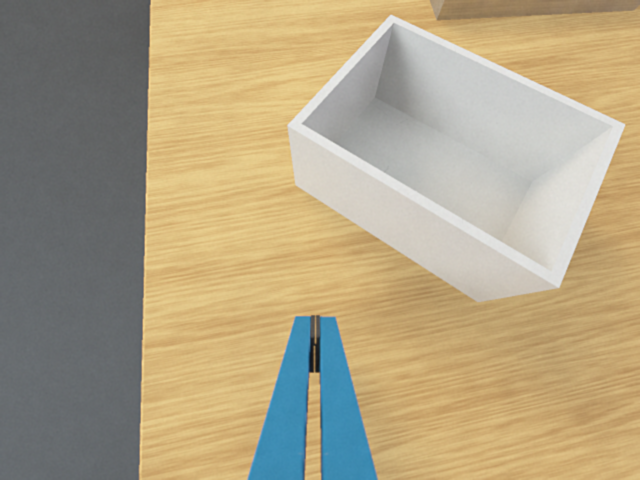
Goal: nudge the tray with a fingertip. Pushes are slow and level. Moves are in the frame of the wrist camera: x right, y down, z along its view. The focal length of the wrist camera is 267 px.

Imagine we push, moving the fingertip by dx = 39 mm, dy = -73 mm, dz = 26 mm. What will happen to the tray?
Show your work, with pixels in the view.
The push goes from [315, 330] to [390, 175].
In the view, it goes mostly up.
The center of mass is at [430, 166]. Projected to the push's height, it's at [427, 170].
The push's line passes left of the center of mass.
Pushing up, left of the center of mass, turns it clockwise.
Answer: It slides, and turns clockwise by about 15° (seen from above).

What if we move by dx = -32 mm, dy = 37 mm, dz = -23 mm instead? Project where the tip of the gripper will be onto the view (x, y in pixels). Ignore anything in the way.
[220, 460]
